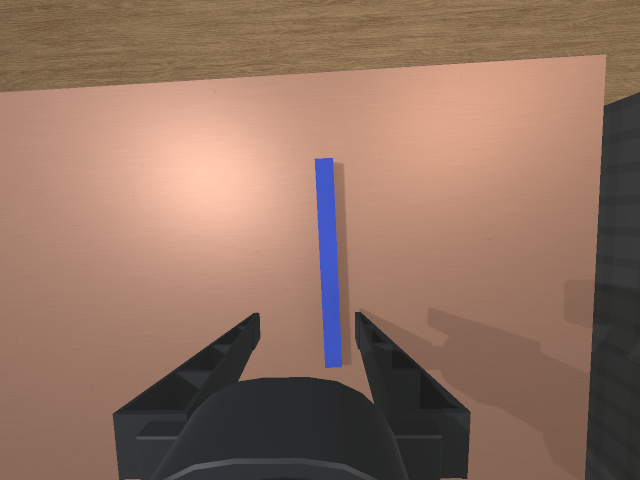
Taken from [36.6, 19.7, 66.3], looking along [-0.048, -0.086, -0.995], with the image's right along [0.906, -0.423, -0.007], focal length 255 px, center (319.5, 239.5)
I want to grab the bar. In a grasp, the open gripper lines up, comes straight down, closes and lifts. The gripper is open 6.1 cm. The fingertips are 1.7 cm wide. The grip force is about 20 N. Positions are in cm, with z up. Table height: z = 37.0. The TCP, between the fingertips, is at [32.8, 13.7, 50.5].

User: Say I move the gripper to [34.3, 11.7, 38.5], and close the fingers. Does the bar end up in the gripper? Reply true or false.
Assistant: true

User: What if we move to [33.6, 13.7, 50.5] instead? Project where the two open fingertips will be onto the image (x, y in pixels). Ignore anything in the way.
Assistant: [270, 320] and [365, 319]

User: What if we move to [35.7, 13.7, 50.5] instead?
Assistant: [301, 306] and [396, 306]

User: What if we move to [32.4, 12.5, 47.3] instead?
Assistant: [272, 323] and [351, 322]

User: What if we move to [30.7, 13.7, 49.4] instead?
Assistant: [236, 330] and [324, 330]
